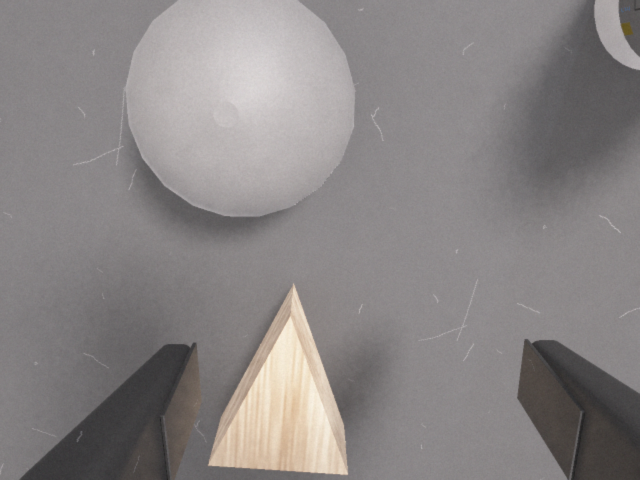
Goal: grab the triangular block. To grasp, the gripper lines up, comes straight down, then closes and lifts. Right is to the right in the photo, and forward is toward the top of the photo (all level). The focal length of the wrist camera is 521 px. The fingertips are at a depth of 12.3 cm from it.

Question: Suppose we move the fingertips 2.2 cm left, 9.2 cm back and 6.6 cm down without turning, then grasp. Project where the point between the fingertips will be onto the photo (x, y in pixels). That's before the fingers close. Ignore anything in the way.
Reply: [287, 478]

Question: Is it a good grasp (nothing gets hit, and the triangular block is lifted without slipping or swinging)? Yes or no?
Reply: No

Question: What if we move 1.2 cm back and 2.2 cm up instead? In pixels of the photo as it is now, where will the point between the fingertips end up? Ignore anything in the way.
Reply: [367, 479]
